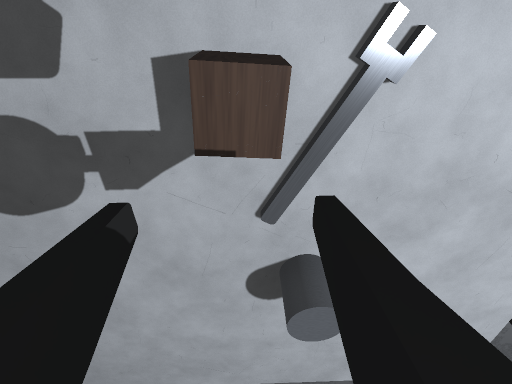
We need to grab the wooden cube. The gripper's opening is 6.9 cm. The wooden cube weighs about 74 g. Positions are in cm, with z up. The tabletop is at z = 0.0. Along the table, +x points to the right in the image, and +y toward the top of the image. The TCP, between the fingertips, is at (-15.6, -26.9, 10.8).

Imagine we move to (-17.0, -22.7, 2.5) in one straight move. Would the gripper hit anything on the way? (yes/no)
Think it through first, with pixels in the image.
Path of the gripper's tip: (224, 212) to (204, 64)
Height above the table: 10.8 cm to 2.5 cm
After 6.7 cm, a finger hits the wooden cube at (287, 84).
Answer: yes
